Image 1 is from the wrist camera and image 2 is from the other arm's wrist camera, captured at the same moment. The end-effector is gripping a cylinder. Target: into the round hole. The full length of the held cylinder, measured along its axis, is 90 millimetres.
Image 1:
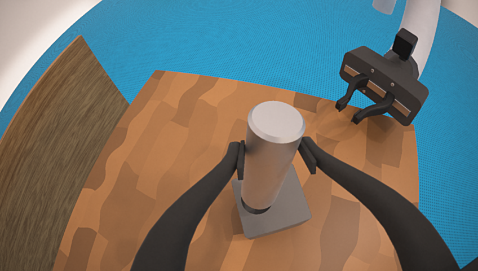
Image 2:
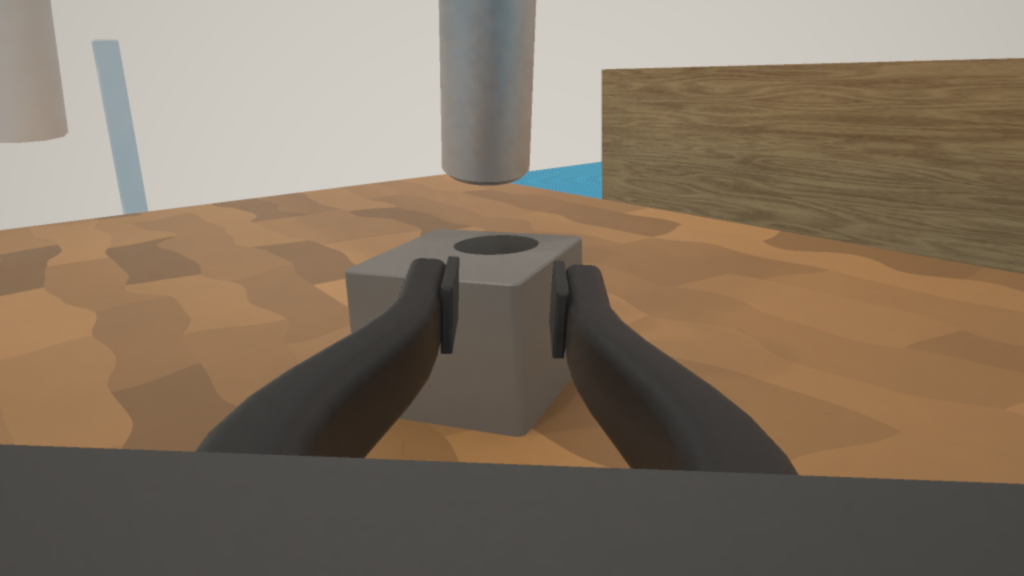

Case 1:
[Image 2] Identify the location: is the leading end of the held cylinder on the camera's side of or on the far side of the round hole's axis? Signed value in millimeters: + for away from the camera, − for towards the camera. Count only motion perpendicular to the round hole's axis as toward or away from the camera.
-1
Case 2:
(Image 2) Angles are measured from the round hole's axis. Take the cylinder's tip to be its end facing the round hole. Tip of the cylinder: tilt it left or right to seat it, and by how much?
Right by 3°
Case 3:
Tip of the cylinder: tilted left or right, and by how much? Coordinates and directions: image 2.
Left by 3°
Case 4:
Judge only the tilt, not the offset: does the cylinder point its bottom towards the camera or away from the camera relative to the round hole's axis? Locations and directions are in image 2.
away
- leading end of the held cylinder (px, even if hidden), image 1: (258, 193)
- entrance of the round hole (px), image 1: (256, 199)
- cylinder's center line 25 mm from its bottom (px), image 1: (262, 179)
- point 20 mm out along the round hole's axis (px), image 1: (256, 193)
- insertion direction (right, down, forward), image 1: [0.10, 0.50, 0.86]
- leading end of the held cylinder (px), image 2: (485, 171)
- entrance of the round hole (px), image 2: (496, 244)
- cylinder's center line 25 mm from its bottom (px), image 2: (486, 101)
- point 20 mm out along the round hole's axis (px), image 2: (493, 189)
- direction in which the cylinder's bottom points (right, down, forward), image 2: [-0.03, 0.88, 0.48]
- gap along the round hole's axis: 27 mm
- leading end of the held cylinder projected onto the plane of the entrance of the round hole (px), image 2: (489, 245)
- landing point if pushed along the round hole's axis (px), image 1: (259, 200)
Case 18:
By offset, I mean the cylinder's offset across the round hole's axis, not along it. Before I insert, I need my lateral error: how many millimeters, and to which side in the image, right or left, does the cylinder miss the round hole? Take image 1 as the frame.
2 mm, right
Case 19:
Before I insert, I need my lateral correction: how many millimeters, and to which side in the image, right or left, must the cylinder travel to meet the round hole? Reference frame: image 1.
2 mm, left
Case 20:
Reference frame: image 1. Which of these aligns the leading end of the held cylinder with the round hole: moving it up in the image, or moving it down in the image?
up
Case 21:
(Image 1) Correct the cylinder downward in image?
No
